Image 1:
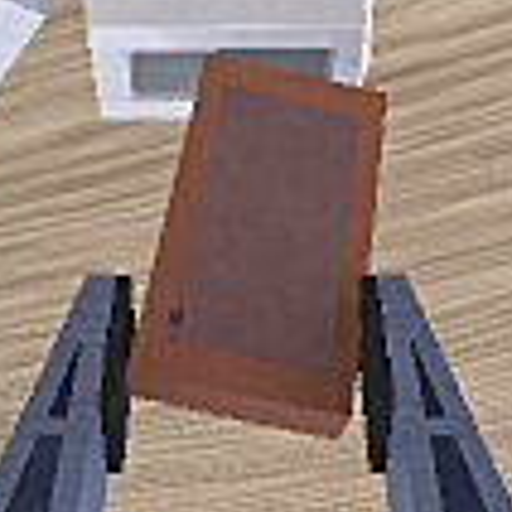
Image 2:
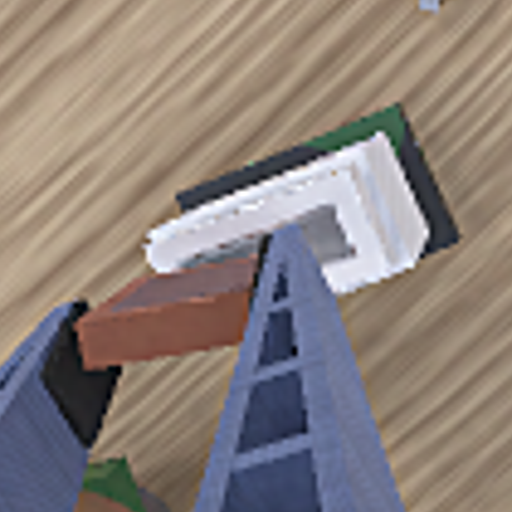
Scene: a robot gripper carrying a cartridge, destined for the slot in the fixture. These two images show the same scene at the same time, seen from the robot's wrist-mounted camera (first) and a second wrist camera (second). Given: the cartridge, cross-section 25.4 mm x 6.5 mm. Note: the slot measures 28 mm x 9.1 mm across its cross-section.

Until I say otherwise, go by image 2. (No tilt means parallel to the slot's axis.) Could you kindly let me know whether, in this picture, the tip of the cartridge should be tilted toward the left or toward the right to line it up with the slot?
The tip should be tilted toward the right.
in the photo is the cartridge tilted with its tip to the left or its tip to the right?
left
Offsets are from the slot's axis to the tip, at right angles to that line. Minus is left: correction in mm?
8.0 mm
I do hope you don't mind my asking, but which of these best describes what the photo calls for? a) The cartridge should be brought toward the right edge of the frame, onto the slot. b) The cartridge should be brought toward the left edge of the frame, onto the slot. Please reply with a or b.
a
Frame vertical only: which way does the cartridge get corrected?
Toward the top
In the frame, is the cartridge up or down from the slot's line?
It's down from the line in the frame.
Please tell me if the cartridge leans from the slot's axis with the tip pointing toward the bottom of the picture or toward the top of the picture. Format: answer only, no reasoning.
Down
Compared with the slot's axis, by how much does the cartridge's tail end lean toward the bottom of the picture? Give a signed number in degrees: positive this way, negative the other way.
-4
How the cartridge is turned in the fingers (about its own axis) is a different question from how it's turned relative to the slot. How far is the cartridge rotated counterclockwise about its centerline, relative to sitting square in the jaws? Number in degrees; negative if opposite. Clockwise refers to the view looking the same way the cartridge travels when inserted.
-10
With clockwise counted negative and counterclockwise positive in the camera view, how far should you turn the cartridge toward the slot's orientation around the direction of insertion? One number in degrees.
+11°
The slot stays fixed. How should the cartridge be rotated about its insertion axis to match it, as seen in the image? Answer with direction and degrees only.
counterclockwise 11 degrees
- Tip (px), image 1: [292, 88]
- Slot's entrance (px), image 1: [228, 75]
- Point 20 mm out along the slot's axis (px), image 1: [227, 188]
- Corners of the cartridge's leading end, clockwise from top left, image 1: [206, 51], [387, 93], [376, 122], [200, 82]
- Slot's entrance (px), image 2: [265, 260]
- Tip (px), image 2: [214, 282]
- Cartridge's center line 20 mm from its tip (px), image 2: [201, 299]
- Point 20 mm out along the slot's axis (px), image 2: [239, 282]
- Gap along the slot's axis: 2.8 mm
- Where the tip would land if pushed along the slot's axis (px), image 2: [218, 279]
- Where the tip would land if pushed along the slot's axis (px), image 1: [292, 73]
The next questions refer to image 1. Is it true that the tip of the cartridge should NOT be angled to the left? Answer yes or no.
no
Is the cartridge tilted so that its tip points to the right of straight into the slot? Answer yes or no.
yes
